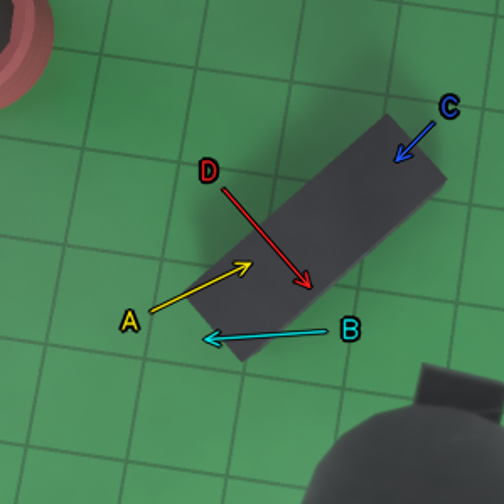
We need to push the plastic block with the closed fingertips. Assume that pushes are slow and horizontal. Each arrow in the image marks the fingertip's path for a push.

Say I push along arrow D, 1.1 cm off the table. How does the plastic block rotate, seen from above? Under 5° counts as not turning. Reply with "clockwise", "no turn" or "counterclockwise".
counterclockwise
